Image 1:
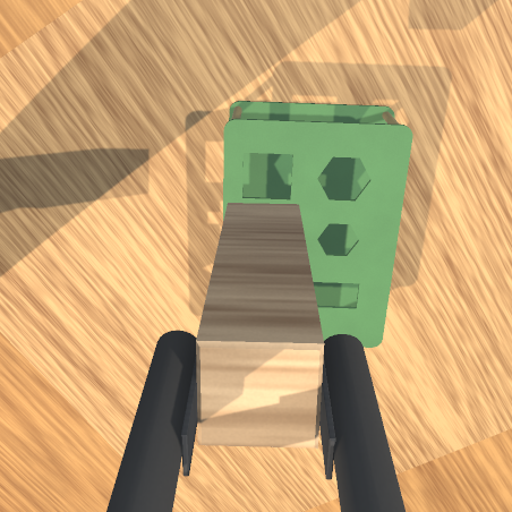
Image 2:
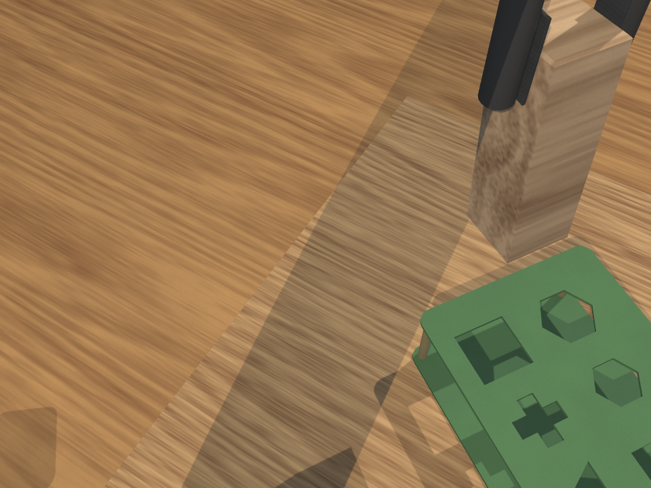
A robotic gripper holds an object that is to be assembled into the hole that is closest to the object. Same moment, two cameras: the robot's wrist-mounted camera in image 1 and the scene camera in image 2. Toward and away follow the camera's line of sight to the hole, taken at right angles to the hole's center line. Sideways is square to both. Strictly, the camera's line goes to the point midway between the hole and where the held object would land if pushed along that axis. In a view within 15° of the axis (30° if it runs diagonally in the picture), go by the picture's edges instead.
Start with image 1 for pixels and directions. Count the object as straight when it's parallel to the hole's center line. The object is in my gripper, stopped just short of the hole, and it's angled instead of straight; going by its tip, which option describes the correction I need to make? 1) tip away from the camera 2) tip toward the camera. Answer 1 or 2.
2
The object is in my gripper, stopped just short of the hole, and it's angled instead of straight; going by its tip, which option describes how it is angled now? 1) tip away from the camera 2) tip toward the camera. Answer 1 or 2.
1
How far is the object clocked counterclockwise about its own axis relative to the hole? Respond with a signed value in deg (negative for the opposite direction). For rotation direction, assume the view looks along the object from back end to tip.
1
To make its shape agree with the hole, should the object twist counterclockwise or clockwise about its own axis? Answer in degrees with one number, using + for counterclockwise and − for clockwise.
-1
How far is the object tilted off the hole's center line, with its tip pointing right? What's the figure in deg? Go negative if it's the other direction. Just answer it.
0
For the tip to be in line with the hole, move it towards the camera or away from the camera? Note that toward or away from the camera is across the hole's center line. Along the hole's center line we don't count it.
Away
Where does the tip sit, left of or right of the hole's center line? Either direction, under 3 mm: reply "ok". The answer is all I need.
ok
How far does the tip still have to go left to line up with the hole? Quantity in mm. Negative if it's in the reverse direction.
-2
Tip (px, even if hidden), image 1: (262, 235)
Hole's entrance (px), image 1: (267, 176)
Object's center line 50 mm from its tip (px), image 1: (261, 303)
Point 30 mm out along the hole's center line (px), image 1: (267, 199)
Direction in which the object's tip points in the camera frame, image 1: [0.01, -0.26, 0.96]
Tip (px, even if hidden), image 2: (515, 227)
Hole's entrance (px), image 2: (493, 349)
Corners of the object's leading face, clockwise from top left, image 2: (469, 217), (523, 195), (563, 237), (507, 262)
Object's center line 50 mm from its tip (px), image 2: (539, 129)
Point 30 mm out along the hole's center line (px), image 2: (506, 320)
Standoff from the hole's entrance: 88 mm
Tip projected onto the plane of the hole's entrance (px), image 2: (477, 332)
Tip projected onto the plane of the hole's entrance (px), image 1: (264, 157)
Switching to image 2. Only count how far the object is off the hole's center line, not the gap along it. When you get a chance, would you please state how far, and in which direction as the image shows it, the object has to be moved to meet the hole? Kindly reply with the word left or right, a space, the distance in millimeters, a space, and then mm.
right 10 mm
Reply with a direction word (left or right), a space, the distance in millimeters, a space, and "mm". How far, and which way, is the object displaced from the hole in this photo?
left 10 mm
